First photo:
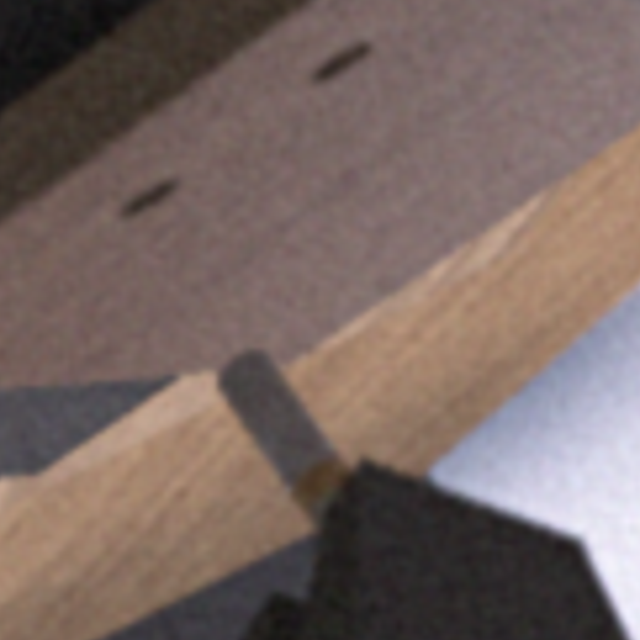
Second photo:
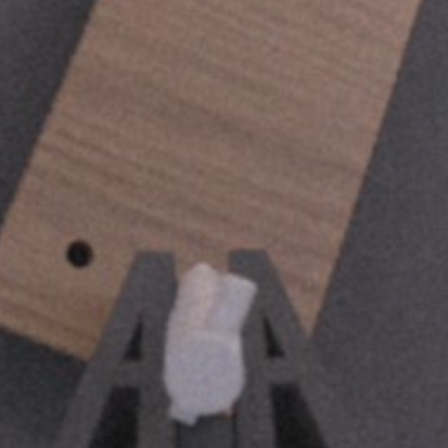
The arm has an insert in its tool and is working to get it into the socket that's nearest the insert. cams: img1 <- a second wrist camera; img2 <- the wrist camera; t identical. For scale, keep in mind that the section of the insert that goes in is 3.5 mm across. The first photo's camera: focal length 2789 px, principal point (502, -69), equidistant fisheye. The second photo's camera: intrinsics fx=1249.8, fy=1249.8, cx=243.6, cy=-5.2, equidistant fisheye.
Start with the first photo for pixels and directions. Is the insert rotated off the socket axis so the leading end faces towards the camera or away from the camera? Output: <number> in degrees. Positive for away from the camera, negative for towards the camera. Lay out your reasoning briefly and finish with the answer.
If it were straight, the insert would be seen about 80° from end-on
It's seen about 60° from end-on
Its back end leans 80 - 60 = 20° towards the camera, so its leading end points away from the camera
Answer: 20
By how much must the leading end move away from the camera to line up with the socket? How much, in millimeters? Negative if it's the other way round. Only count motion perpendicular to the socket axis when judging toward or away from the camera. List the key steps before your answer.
The first photo: leading end at (242, 369), socket at (148, 198)
The second photo: leading end at (201, 277), socket at (170, 291)
Let g be the gap along the axis, d the offset away from the first photo's camera, and s the offset to the right in the first photo
s ≈ -0.4 mm
In the first photo it looks 10.8 mm out along the axis: 0.97 g + 0.24 d = 10.8
In the second photo it looks 4.5 mm out along the axis: 0.26 g + 0.8 d - 0.54 s = 4.5
Solving: g = 10.7 mm, d = 1.9 mm
Answer: -1.9
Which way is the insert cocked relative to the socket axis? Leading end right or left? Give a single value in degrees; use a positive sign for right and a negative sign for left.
-3
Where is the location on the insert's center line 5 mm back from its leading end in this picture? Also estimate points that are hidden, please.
(287, 434)
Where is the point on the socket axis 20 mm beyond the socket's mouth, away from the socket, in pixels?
(331, 504)
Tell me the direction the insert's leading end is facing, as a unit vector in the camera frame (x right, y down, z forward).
[-0.54, -0.63, 0.55]
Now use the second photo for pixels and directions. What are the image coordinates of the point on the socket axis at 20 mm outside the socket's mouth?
(209, 281)
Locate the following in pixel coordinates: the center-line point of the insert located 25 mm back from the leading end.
(202, 308)
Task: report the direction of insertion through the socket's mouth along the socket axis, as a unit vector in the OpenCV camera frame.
[-0.30, 0.29, 0.91]
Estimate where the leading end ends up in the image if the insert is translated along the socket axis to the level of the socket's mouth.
(180, 283)
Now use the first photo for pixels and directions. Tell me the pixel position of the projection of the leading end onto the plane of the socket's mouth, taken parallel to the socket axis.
(147, 209)
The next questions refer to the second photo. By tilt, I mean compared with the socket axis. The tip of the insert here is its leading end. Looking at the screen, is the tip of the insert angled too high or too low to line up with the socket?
Too high
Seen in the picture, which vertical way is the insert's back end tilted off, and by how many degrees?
Down, 8°
